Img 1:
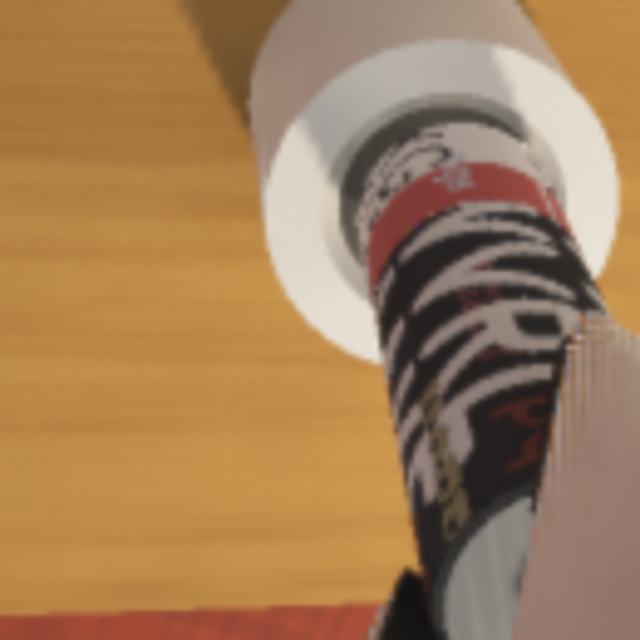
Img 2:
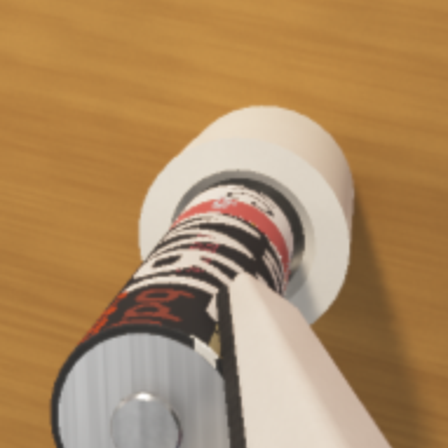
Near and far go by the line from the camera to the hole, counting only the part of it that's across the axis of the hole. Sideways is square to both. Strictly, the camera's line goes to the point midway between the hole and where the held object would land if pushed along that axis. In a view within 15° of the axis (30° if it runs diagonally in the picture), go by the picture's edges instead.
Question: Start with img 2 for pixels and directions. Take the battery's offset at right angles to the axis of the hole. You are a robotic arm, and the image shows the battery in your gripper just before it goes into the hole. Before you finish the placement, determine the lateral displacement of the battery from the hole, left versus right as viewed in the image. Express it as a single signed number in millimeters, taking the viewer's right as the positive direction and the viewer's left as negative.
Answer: -1.0 mm

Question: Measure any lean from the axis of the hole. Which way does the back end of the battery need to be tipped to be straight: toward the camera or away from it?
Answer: The back end needs to be tipped away from the camera.
